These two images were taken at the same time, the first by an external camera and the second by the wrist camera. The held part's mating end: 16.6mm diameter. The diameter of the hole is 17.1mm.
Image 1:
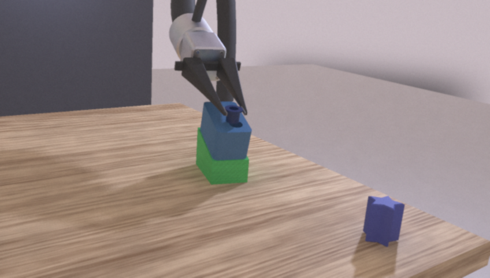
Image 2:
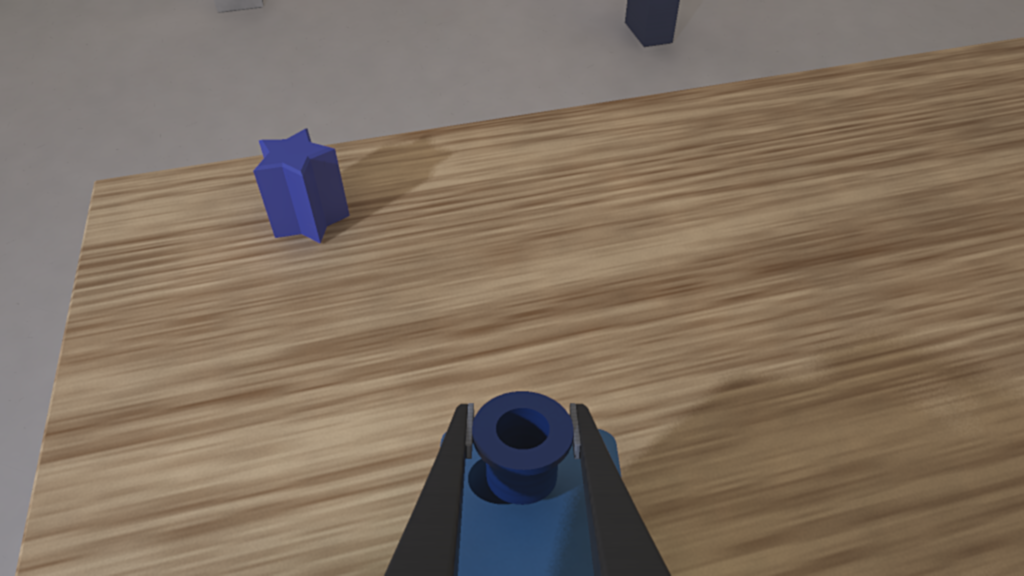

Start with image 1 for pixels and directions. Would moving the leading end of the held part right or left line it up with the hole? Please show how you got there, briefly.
Leading end at [232, 121], hole at [235, 124]
Gap along the axis ≈ 3.1 mm
Pushed straight in, it lands at [232, 123]
Its miss has a component of 4.0 px left
Scale that way ≈ 0.82 px/mm
Offset = 4.0 / 0.82 = 4.9 mm
Answer: right

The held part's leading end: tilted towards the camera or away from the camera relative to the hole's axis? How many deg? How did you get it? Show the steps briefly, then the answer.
If it were straight, the held part would be seen about 60° from end-on
It's seen about 68° from end-on
Its back end leans 68 - 60 = 8° away from the camera, so its leading end points towards the camera
Answer: towards, 8 deg

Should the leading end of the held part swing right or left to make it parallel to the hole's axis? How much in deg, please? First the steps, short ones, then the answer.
Leading end at [232, 121]
10 mm back along its center line: [233, 113]
If it were straight, that would be at [233, 114]
The difference has a component of 0.5 px left
At about 0.82 px/mm, that's 0.5 / 0.82 = 0.6 mm
Its back end leans asin(0.6 / 10) = 3° that way, so its leading end points right
Answer: left, 3 deg
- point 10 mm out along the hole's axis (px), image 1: [237, 117]
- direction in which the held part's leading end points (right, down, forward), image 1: [-0.11, 0.91, 0.40]
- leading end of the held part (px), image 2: [521, 474]
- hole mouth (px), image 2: [503, 477]
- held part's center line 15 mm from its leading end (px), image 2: [522, 432]
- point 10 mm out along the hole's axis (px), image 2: [503, 446]
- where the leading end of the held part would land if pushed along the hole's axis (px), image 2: [521, 484]
